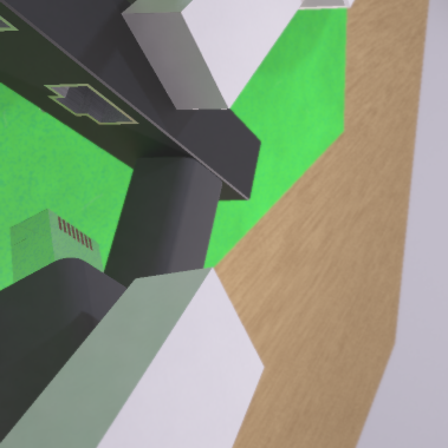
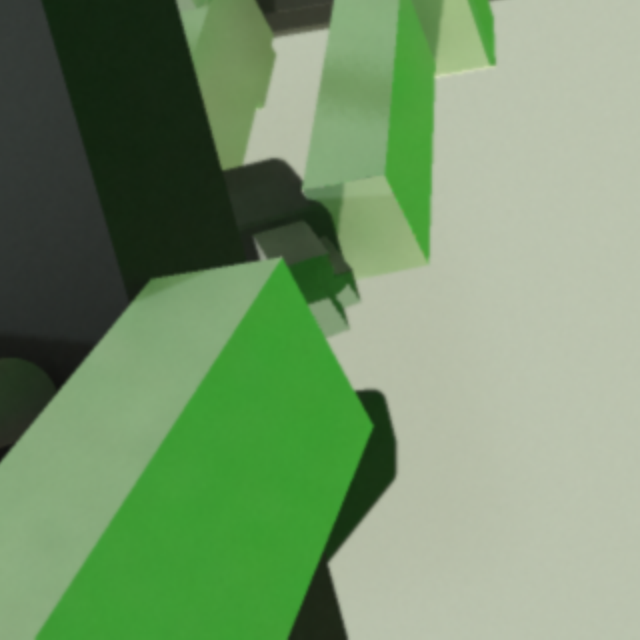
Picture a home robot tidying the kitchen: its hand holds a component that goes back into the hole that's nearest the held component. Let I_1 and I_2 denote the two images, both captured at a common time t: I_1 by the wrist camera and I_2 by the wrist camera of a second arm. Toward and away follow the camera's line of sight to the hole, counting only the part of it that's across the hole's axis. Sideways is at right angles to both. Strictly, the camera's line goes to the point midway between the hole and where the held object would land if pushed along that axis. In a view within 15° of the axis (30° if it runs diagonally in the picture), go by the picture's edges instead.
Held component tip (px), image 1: (56, 235)
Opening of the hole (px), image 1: (94, 105)
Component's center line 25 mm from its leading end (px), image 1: (70, 340)
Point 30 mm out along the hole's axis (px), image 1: (43, 257)
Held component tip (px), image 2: (313, 301)
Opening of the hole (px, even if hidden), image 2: (151, 329)
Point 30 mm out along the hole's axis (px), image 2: (294, 257)
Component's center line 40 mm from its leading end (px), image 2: (257, 213)
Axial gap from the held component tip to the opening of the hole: 24.1 mm
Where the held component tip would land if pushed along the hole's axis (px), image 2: (203, 369)
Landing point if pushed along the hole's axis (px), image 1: (94, 120)
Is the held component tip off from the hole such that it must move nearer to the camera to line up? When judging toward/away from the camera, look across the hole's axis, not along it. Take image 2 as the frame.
No
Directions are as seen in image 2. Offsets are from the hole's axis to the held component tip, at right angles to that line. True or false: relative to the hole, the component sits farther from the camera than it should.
False
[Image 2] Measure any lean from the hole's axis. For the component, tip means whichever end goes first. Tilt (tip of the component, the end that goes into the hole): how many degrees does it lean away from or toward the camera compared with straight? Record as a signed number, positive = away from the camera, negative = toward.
-30°
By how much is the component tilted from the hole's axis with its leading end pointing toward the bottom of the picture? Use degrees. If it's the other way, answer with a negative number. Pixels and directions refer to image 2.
24
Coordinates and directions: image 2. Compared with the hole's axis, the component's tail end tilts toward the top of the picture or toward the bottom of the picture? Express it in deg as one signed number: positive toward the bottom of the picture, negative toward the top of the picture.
-24
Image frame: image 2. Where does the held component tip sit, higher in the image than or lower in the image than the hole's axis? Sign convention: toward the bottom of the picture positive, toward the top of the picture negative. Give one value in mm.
6.3
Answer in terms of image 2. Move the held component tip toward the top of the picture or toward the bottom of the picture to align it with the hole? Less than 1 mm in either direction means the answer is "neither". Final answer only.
Up
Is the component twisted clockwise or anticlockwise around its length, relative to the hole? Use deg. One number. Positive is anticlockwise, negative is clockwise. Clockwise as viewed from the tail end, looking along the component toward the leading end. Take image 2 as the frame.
1
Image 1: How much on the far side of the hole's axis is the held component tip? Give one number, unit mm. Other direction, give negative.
6.6
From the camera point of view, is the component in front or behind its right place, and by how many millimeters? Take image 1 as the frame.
Behind, 6.6 mm
